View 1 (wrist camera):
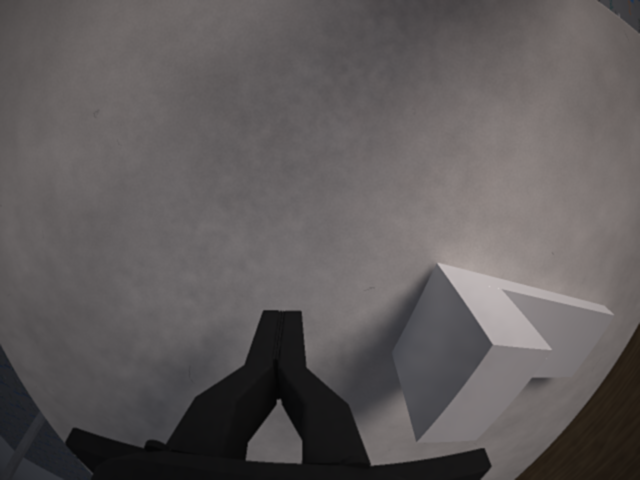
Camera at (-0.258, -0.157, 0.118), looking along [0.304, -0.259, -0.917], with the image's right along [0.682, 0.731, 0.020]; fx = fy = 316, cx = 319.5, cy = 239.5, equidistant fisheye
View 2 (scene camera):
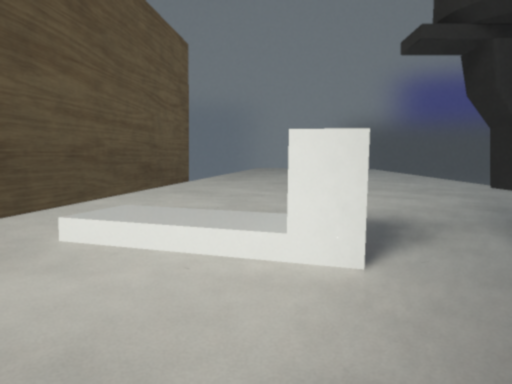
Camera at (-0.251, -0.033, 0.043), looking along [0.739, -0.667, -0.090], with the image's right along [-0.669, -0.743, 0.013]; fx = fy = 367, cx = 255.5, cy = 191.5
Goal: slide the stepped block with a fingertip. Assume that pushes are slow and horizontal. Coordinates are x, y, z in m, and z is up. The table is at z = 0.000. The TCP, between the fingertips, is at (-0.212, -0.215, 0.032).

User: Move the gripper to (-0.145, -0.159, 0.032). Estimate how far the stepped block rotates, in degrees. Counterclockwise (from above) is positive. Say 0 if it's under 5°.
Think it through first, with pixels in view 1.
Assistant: The push goes from (283, 331) to (497, 338).
In view 1, it goes mostly right.
The center of mass is at (504, 345). Projected to the push's height, it's at (516, 364).
The push's line passes above the center of mass.
Pushing right, above the center of mass, turns it clockwise.
Answer: -6

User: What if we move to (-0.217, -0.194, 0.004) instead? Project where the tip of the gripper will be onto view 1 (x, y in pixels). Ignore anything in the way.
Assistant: (317, 251)

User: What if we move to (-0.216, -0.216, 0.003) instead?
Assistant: (281, 284)

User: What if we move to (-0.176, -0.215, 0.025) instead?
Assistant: (347, 368)

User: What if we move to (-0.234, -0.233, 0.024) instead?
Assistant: (211, 309)

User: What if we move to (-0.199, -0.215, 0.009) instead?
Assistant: (310, 315)
